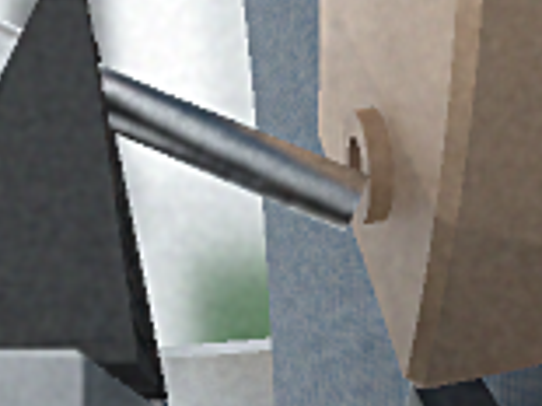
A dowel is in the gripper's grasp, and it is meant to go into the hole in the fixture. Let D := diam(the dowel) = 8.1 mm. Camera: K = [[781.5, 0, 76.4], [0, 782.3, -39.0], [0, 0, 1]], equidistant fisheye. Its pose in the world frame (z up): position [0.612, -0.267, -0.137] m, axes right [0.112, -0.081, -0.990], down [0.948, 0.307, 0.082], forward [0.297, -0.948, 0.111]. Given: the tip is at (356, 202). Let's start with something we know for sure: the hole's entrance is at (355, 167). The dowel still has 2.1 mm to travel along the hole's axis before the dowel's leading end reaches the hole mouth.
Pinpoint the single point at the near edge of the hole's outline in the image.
(362, 166)
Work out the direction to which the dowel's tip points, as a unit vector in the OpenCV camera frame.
[0.87, 0.34, -0.35]
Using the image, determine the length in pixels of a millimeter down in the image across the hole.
6.9
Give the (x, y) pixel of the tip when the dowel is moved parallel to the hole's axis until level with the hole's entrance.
(371, 200)
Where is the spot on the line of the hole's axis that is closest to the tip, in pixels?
(341, 169)
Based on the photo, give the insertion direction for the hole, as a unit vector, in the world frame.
[0.00, 0.00, -1.00]
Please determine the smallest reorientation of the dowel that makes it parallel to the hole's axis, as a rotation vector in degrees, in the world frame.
[-22, 19, 0]
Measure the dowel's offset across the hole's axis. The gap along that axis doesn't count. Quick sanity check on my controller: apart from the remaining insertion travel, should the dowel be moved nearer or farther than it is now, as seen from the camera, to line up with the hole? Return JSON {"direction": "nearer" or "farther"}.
{"direction": "farther"}
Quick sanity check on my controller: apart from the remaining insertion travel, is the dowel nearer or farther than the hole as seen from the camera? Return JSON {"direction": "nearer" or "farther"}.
{"direction": "nearer"}
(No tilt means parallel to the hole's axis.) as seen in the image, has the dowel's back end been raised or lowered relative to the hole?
it's been raised.
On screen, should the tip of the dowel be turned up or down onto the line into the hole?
up
